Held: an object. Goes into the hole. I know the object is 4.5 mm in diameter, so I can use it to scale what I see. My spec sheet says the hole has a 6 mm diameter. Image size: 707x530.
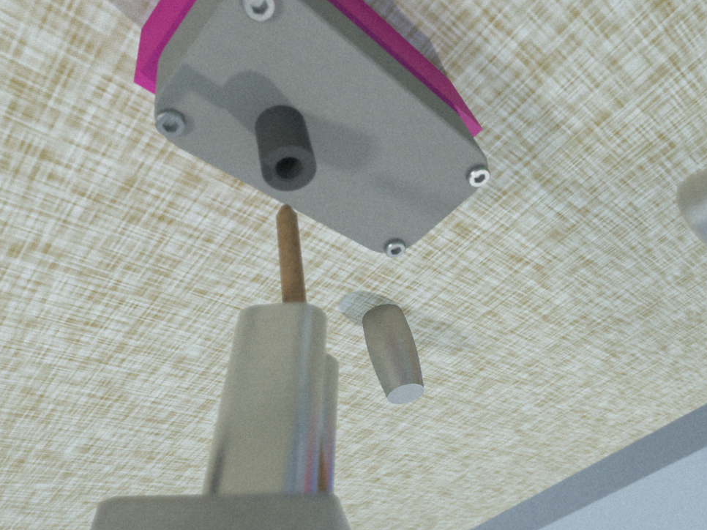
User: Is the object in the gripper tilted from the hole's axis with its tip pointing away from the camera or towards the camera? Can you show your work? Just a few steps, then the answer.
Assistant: Tip at (285, 207)
20 mm back along its center line: (292, 284)
If it were straight, that would be at (298, 275)
The difference has a component of 7.9 px away from the camera
At about 3.47 px/mm, that's 7.9 / 3.47 = 2.3 mm
Its back end leans asin(2.3 / 20) = 7° that way, so its tip points towards the camera
Answer: Towards
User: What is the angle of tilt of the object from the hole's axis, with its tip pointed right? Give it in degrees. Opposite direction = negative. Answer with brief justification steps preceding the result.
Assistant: Tip at (285, 207)
20 mm back along its center line: (292, 284)
If it were straight, that would be at (298, 275)
The difference has a component of 7.2 px left
At about 5.28 px/mm, that's 7.2 / 5.28 = 1.4 mm
Its back end leans asin(1.4 / 20) = 4° that way, so its tip points right
Answer: 4
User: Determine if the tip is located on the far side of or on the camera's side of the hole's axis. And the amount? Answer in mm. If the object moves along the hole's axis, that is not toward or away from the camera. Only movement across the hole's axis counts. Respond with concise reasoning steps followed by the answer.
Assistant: Tip at (285, 207), hole at (289, 169)
Gap along the axis ≈ 6.8 mm
Pushed straight in, it lands at (282, 187)
Its miss has a component of 16.6 px away from the camera
Scale that way ≈ 3.63 px/mm
Offset = 16.6 / 3.63 = 4.6 mm
Answer: Far side, 4.6 mm
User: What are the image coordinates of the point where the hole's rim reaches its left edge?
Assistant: (275, 171)
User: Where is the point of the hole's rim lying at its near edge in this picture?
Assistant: (287, 158)
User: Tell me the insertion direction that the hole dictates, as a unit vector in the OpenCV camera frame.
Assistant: [-0.21, -0.70, 0.68]
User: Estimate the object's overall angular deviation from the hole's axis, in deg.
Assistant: 8 deg
